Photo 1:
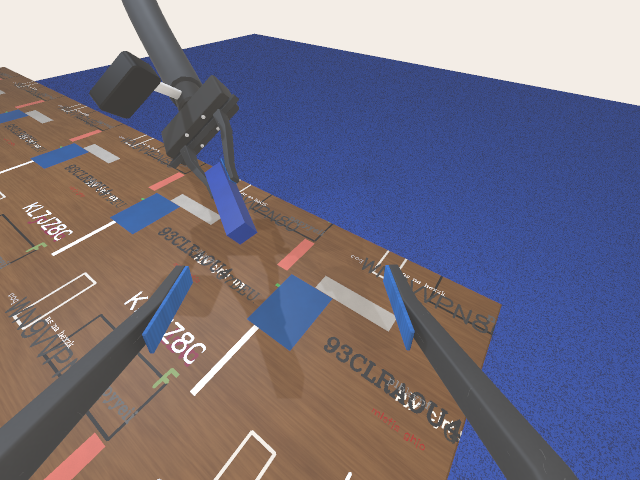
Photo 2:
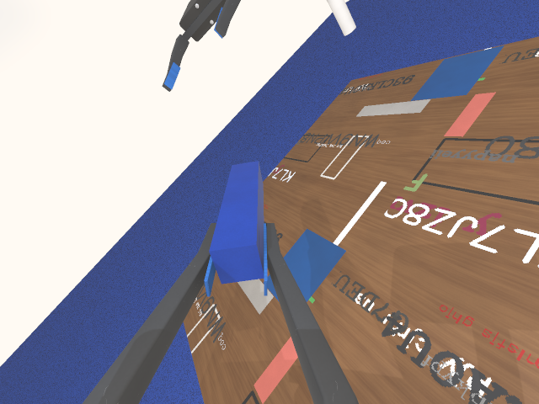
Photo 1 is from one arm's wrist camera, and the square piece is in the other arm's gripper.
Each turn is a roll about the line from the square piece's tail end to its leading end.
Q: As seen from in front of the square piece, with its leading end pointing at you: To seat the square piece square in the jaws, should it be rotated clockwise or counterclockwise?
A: counterclockwise
